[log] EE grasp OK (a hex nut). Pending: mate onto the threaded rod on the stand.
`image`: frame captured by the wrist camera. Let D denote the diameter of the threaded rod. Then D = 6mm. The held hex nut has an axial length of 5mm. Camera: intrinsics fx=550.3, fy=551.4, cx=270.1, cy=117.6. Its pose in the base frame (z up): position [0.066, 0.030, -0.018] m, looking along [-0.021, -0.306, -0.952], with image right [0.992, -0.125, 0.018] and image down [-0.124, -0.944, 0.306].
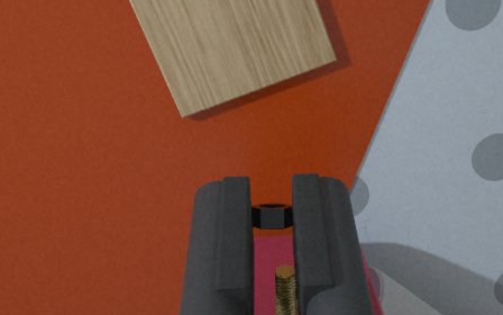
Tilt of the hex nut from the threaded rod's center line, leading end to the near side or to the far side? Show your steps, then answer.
Leading end at (272, 226)
10 mm back along its center line: (271, 186)
If it were straight, that would be at (271, 189)
The difference has a component of 5.6 px to the far side
At about 1.73 px/mm, that's 5.6 / 1.73 = 3.2 mm
Its tail end leans asin(3.2 / 10) = 19° that way, so its leading end points to the near side
Final answer: Near side

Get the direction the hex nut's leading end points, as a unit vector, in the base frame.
[-0.12, -0.94, 0.32]

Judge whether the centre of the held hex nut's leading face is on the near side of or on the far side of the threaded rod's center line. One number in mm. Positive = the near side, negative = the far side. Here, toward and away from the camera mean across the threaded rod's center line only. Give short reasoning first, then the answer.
Leading end at (272, 226), threaded rod at (285, 270)
Gap along the axis ≈ 14.3 mm
Pushed straight on, it lands at (273, 275)
Its miss has a component of 4.7 px to the near side
Scale that way ≈ 2.21 px/mm
Offset = 4.7 / 2.21 = 2.1 mm
Final answer: +2.1

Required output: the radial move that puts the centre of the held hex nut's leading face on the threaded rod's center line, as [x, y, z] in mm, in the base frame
[3.3, -0.3, -2.1]

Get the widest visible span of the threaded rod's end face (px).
22

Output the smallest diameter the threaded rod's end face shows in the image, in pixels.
13

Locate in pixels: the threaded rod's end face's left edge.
(274, 270)

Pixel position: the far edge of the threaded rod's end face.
(285, 264)

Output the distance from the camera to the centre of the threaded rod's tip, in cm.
15.0 cm

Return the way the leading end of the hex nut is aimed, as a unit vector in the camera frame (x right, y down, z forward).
[0.01, 1.00, -0.02]
